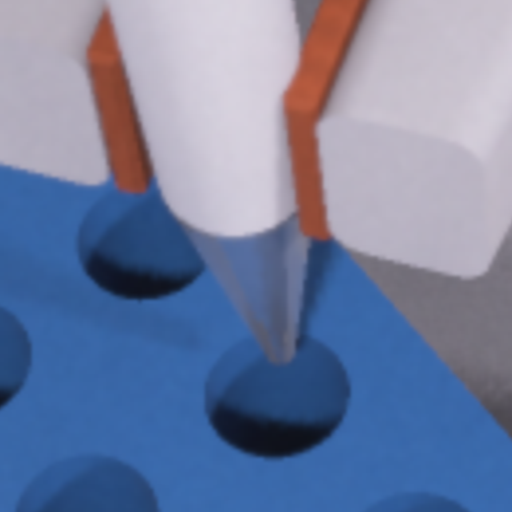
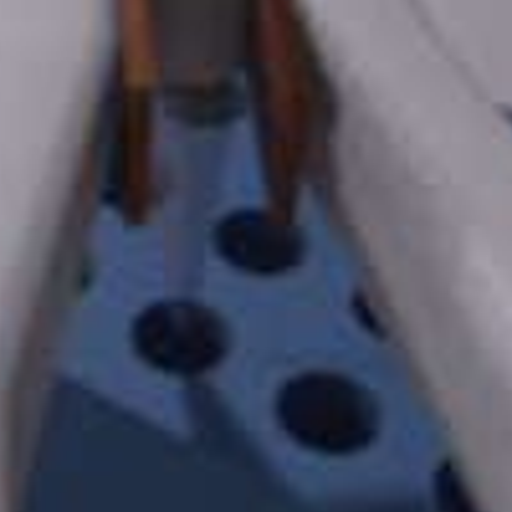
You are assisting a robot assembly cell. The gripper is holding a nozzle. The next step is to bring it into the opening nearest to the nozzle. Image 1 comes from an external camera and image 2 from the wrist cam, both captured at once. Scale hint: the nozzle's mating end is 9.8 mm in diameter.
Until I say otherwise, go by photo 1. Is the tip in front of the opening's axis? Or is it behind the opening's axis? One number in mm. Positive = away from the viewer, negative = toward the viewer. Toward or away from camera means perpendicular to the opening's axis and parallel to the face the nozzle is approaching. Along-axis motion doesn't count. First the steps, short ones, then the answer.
Photo 1: tip at x=280, y=352, opening at x=276, y=394
Photo 2: tip at x=183, y=323, opening at x=180, y=336
Let g be the gap along the axis, d the offset away from photo 1's camera, and s the offset to the right in photo 1
s ≈ 0.7 mm
In photo 1 it looks 2.9 mm out along the axis: 0.48 g + 0.88 d = 2.9
In photo 2 it looks 1.3 mm out along the axis: 0.68 g - 0.6 d - 0.41 s = 1.3
Solving: g = 3.5 mm, d = 1.4 mm
Final answer: 1.4

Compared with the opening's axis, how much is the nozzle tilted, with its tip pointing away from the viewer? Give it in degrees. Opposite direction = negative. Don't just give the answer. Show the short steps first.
Tip at x=280, y=352
30 mm back along its center line: x=238, y=168
If it were straight, that would be at x=245, y=120
The difference has a component of 44.6 px toward the viewer
At about 13.53 px/mm, that's 44.6 / 13.53 = 3.3 mm
Its tail end leans asin(3.3 / 30) = 6° that way, so its tip points away from the viewer
Final answer: 6

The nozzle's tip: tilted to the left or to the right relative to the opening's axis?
right

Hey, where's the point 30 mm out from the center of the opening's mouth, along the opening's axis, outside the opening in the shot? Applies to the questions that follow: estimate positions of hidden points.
x=241, y=170

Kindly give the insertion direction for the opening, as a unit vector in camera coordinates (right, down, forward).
[0.22, 0.44, 0.87]

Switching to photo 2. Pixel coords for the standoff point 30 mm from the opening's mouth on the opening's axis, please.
x=196, y=104

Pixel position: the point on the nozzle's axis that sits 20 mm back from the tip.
x=187, y=154

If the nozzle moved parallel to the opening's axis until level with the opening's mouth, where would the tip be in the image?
x=181, y=348

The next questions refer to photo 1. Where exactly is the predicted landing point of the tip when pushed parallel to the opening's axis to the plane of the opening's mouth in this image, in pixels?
x=284, y=375

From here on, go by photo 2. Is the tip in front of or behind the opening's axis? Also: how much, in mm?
1.5 mm in front

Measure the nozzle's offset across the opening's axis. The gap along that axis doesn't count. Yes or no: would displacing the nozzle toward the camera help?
No
